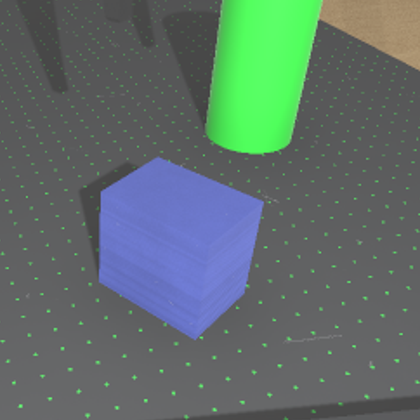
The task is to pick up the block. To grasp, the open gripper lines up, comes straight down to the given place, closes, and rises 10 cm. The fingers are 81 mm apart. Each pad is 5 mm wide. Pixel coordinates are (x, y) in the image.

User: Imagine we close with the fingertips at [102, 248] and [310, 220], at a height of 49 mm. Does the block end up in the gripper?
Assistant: No.
